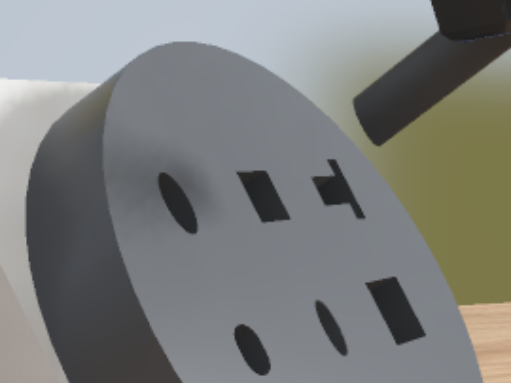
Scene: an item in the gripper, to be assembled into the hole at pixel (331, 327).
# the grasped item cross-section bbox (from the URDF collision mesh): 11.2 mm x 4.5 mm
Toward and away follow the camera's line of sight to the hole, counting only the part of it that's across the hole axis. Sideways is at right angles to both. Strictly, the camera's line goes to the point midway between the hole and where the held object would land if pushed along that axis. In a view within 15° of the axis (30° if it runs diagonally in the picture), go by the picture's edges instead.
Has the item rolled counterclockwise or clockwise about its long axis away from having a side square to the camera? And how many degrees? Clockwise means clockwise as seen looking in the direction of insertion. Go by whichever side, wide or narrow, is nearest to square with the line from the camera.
19 deg clockwise

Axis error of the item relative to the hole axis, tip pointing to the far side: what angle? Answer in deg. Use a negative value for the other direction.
10

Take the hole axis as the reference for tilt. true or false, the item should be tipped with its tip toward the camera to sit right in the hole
true

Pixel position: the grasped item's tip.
(365, 123)

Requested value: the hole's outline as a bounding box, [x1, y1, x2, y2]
[315, 300, 347, 355]

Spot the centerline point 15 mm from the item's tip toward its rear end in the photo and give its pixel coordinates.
(417, 82)

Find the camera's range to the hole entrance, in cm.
27.8 cm

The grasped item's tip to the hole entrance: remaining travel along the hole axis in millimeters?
27.1 mm

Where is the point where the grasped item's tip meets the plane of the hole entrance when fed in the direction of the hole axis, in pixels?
(264, 190)

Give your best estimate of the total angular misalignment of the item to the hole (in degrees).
10
